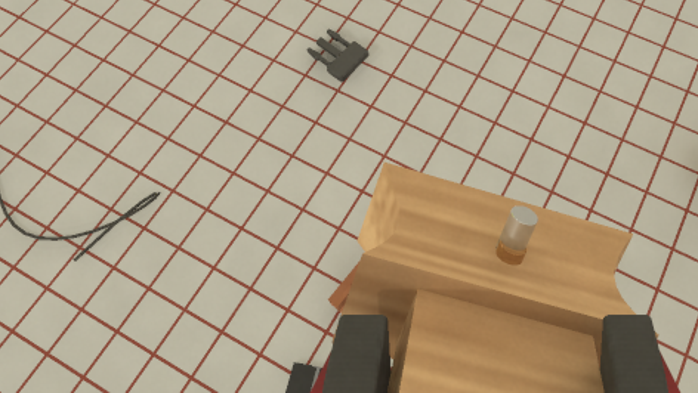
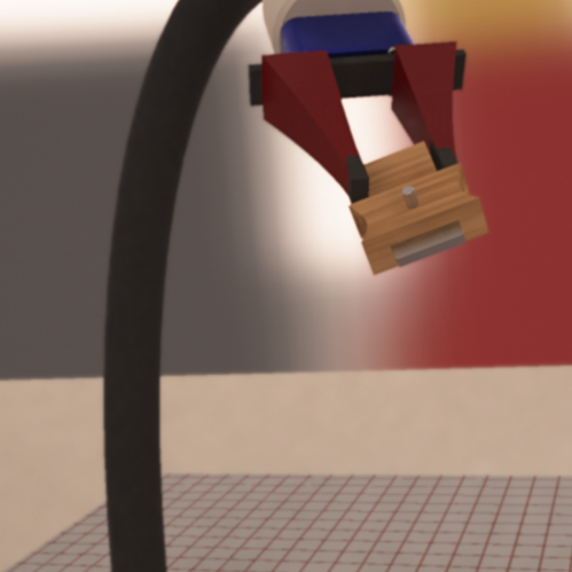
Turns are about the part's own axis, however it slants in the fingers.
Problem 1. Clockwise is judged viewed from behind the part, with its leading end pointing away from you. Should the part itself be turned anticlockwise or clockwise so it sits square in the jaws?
anticlockwise
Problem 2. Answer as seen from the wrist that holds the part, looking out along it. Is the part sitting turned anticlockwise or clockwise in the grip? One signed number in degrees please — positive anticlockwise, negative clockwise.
-19.0
